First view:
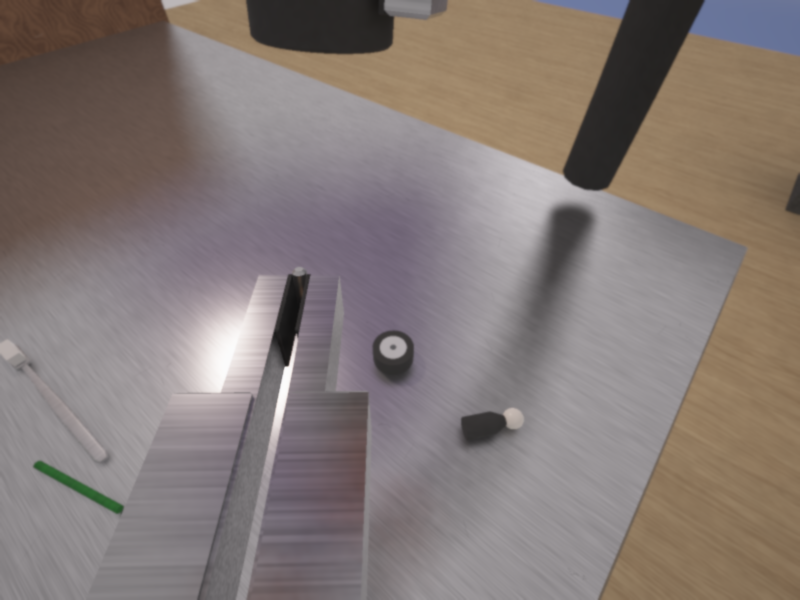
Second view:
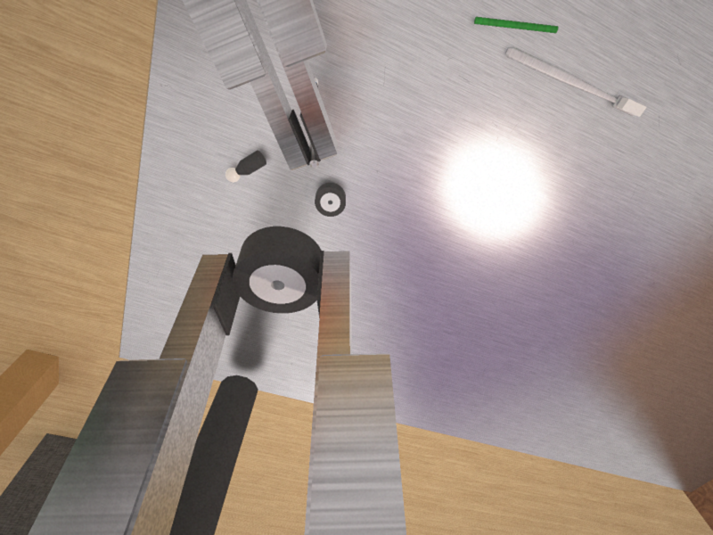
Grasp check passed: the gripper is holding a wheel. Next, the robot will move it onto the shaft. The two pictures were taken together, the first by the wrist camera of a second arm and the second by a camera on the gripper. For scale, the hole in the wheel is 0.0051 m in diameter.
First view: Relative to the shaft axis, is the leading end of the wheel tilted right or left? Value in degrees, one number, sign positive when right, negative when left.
-3
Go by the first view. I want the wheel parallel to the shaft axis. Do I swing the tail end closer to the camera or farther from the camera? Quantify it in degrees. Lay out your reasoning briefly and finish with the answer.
If it were straight, the wheel would be seen about 85° from end-on
It's seen about 82° from end-on
Its tail end leans 85 - 82 = 3° closer to the camera, so its leading end points farther from the camera
Answer: farther, 3°
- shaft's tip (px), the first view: (298, 269)
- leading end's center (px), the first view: (323, 41)
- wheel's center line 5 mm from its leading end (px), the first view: (322, 16)
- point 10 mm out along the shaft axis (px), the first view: (294, 241)
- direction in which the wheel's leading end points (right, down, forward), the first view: [-0.07, 0.78, 0.63]
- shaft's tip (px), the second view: (314, 165)
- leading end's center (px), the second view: (283, 257)
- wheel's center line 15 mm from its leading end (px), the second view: (277, 284)
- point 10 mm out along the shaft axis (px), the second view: (314, 175)
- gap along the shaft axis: 62.5 mm
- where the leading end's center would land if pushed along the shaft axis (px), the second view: (289, 175)
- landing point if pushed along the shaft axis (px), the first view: (343, 267)
